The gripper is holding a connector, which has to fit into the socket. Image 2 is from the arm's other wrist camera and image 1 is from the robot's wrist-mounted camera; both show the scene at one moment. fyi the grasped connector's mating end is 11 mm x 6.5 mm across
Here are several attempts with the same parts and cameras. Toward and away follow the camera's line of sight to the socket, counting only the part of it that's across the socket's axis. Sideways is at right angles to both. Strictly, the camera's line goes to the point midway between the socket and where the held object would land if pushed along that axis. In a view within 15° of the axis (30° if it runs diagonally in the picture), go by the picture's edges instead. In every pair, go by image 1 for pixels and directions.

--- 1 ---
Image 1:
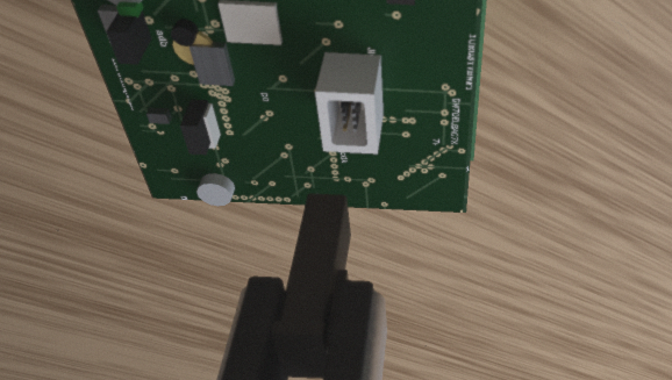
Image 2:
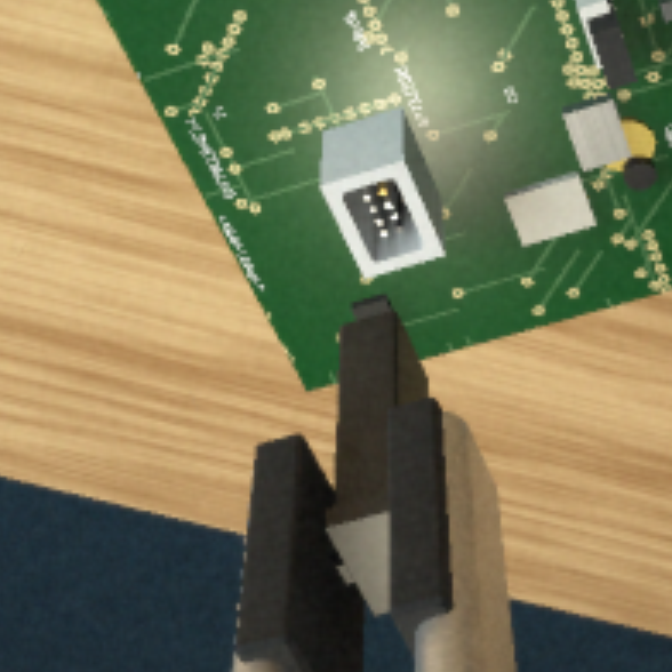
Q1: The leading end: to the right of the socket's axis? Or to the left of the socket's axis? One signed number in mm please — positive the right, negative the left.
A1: 0.0
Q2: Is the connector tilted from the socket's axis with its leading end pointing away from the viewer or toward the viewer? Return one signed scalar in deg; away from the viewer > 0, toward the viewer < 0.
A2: 0
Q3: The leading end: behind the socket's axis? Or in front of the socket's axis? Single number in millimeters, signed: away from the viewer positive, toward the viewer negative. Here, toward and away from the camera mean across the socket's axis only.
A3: 0.0
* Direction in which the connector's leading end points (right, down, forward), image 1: [0.01, -0.74, 0.67]
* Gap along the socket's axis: 22.9 mm

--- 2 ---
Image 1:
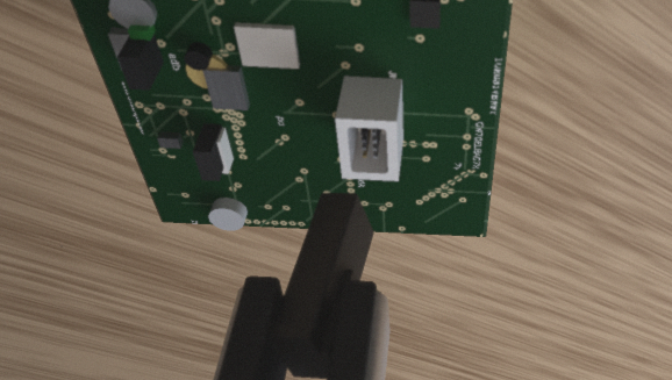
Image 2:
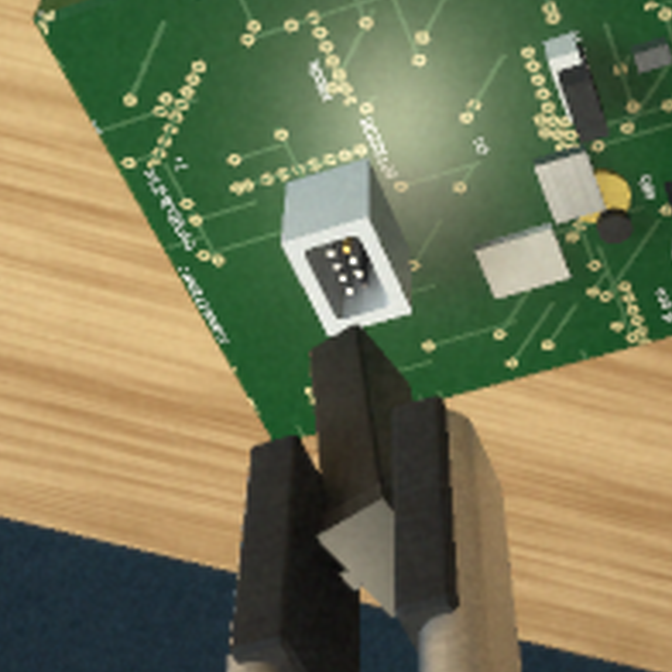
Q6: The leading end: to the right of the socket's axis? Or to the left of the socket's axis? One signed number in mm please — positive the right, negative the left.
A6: -1.6
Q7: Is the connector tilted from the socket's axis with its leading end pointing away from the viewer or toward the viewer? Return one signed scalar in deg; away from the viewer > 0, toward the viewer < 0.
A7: -4
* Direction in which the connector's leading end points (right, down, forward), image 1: [0.14, -0.76, 0.63]
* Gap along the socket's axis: 15.3 mm

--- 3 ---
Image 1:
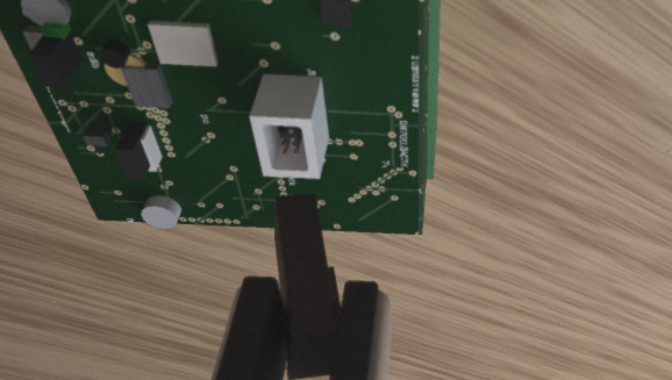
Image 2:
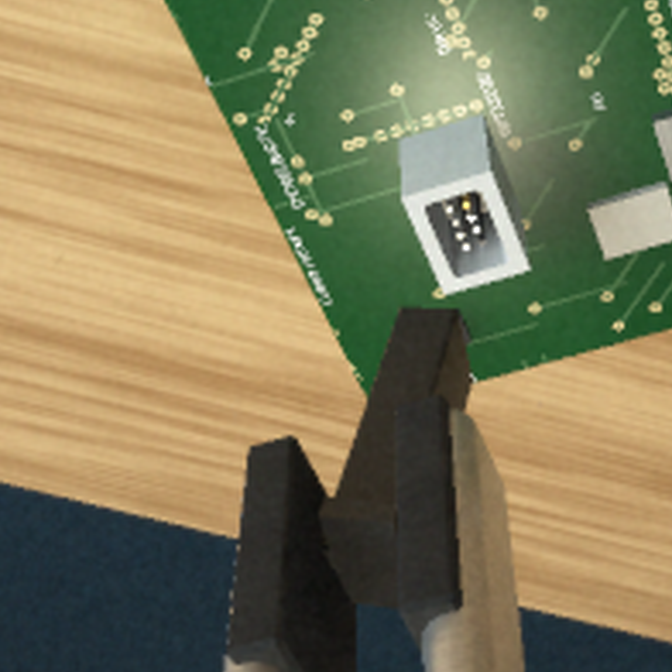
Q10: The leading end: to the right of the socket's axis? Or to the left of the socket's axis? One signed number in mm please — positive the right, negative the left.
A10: +4.2
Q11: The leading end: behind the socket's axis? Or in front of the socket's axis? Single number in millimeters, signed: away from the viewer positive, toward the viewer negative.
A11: -1.6
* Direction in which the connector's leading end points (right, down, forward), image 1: [-0.26, -0.73, 0.63]
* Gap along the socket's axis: 16.2 mm

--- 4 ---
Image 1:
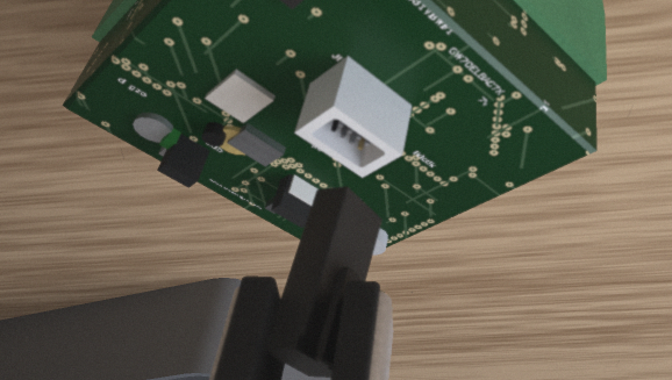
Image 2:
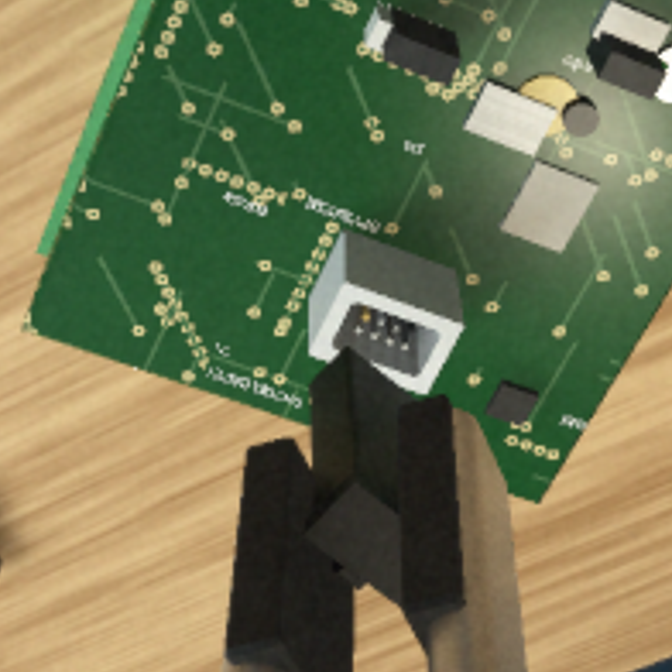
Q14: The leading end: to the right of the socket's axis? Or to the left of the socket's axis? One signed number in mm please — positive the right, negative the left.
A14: +2.6
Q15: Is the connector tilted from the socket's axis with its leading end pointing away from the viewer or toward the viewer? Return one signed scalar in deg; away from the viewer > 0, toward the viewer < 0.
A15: -8
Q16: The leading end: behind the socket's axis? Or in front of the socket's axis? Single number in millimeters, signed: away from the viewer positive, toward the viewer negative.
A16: +1.4
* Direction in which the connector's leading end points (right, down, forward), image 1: [0.17, -0.85, 0.49]
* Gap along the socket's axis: 11.2 mm

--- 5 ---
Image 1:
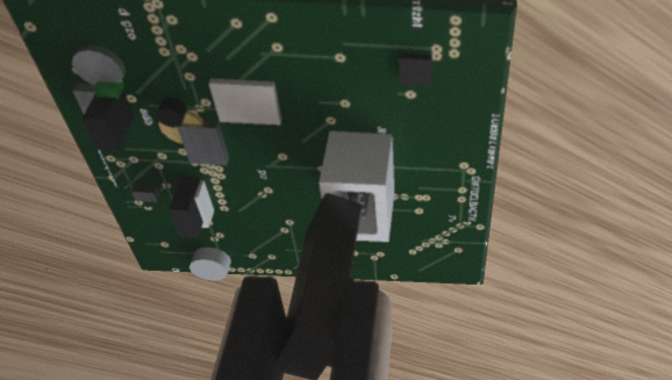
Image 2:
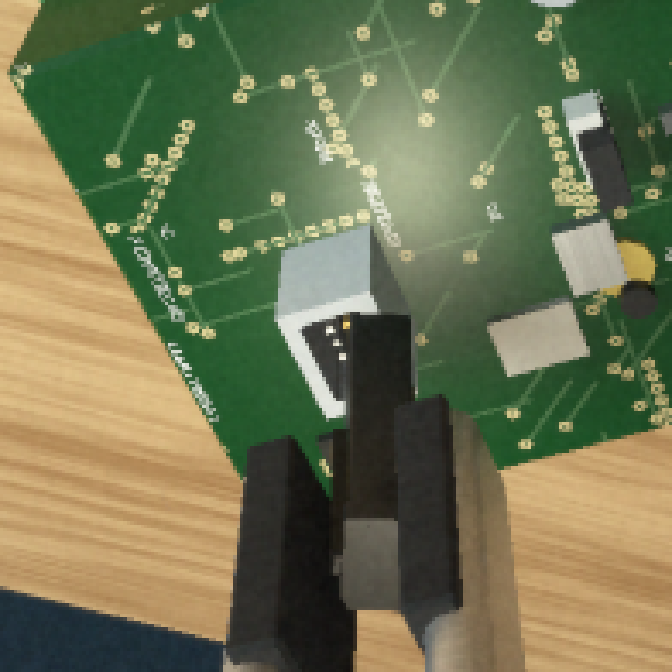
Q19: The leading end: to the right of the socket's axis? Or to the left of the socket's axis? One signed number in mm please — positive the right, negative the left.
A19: -3.5
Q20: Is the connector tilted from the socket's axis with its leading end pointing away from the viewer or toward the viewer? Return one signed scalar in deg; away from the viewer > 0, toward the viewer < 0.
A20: +3
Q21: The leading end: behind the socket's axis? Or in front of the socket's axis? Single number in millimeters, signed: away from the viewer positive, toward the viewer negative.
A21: +1.0
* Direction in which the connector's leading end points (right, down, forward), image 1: [0.01, -0.72, 0.69]
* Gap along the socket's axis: 0.6 mm

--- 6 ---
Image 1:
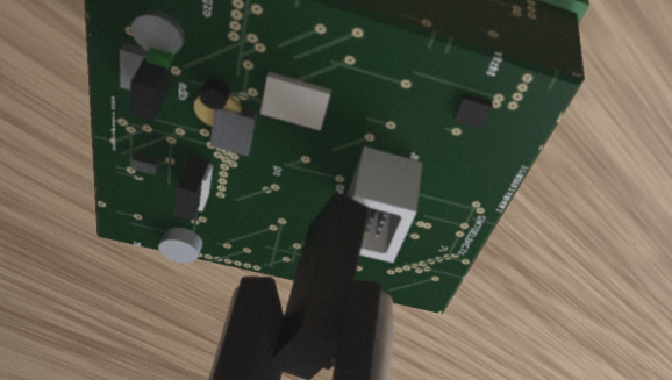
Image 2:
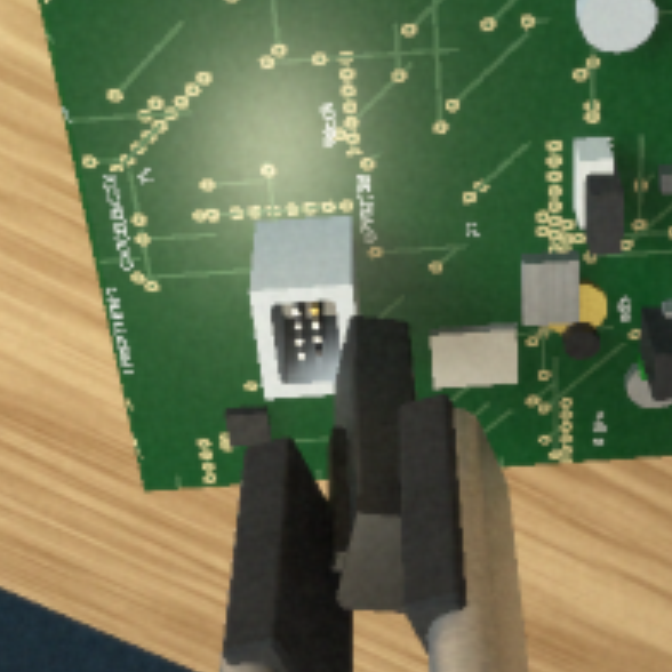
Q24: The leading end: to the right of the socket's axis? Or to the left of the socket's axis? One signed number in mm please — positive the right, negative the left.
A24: -6.4
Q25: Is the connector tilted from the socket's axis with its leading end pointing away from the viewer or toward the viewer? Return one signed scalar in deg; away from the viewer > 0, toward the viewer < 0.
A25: 0
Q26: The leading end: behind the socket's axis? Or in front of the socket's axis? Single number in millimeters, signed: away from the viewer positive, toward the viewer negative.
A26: -2.8
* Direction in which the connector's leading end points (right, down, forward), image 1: [0.06, -0.73, 0.68]
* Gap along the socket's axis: 0.3 mm
